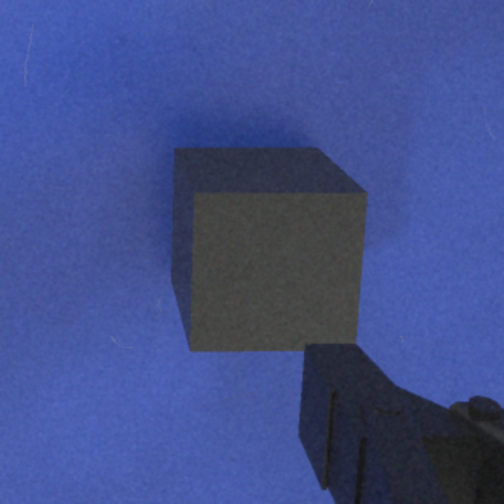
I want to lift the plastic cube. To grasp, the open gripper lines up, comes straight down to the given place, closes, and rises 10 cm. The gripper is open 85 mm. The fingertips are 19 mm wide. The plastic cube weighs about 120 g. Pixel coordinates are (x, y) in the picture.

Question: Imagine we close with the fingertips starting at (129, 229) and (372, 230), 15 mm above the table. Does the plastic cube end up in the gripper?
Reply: Yes
